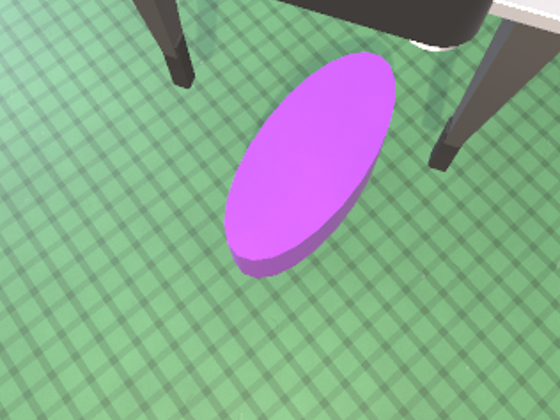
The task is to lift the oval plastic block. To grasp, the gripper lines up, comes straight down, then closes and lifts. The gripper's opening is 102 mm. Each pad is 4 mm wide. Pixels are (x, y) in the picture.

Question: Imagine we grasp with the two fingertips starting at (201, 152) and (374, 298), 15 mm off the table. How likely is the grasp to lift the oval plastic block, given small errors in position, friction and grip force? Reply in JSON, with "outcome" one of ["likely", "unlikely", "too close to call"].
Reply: {"outcome": "likely"}
